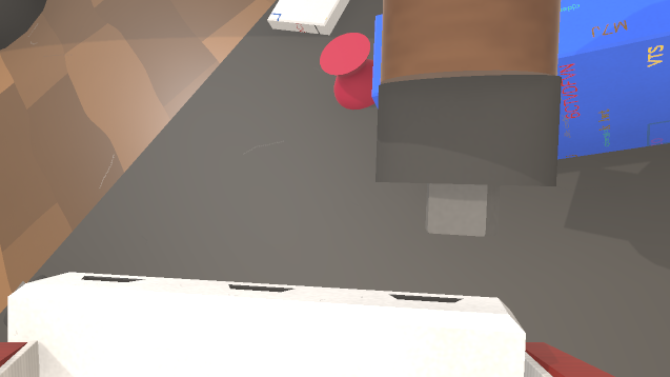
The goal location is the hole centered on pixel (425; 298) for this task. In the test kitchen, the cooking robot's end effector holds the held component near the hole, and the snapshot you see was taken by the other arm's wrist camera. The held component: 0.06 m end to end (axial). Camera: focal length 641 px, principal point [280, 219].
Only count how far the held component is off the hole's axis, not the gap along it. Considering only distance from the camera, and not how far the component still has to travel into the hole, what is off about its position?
It is too close to the camera
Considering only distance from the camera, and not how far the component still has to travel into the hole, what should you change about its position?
Move it farther from the camera
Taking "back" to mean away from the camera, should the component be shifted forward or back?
back
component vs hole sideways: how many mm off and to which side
4.0 mm, right
